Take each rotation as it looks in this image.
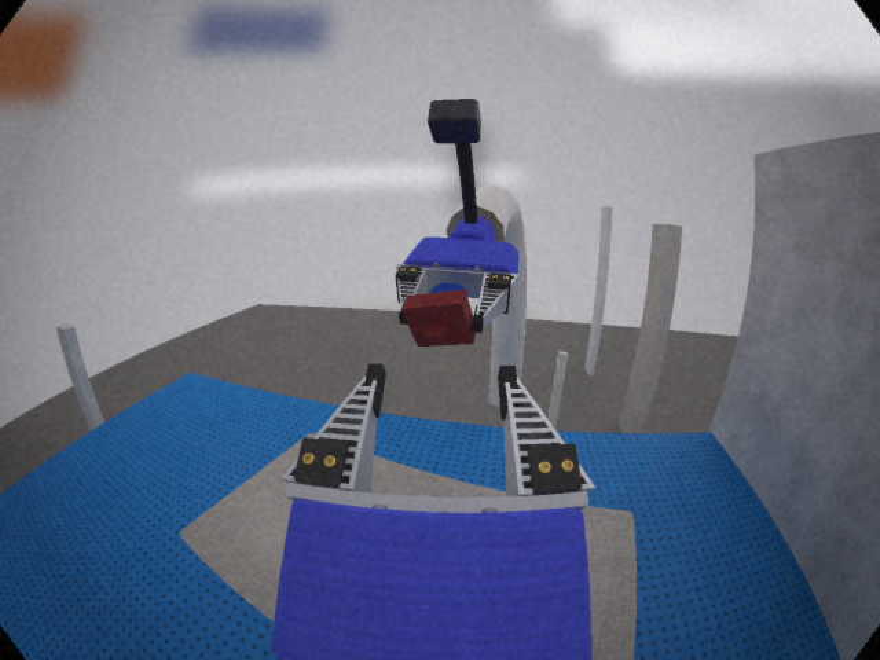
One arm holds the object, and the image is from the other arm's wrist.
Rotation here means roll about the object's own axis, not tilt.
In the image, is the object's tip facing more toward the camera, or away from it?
toward
